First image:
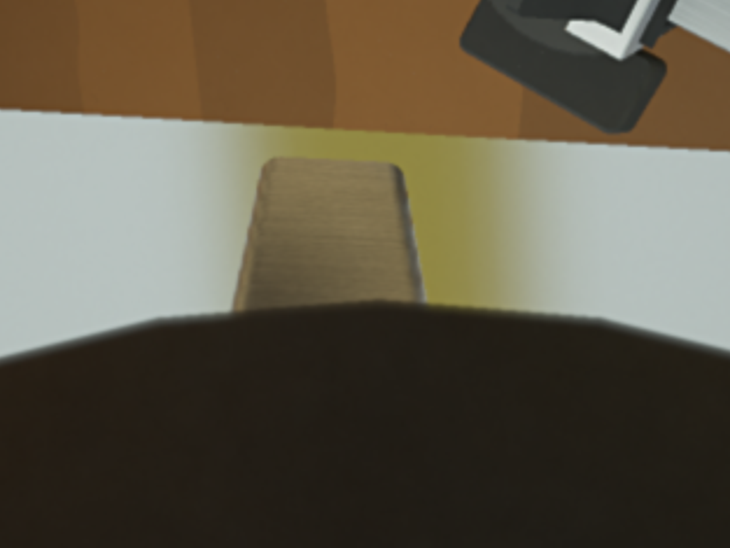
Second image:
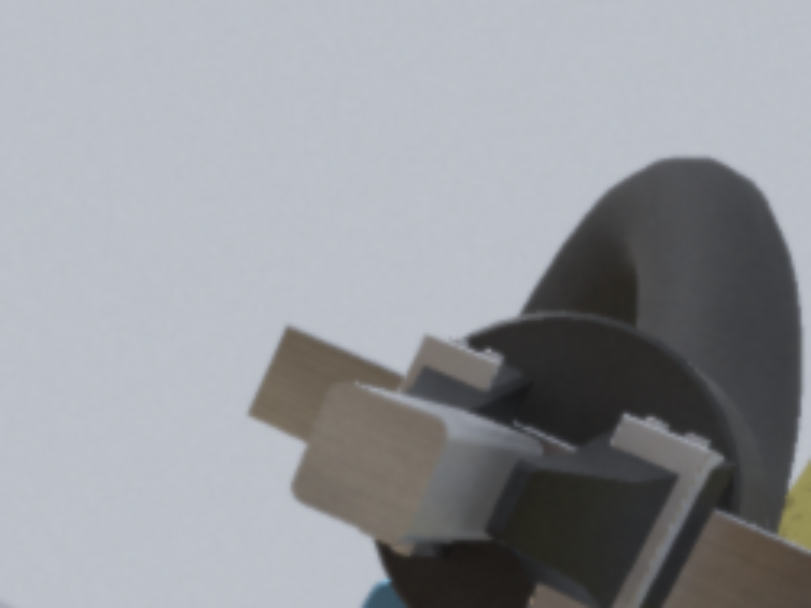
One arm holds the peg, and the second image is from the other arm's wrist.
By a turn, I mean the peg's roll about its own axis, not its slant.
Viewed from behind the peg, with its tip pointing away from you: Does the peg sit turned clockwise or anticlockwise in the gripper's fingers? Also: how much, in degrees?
Clockwise, 2 deg
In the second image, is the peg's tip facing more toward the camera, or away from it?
Toward
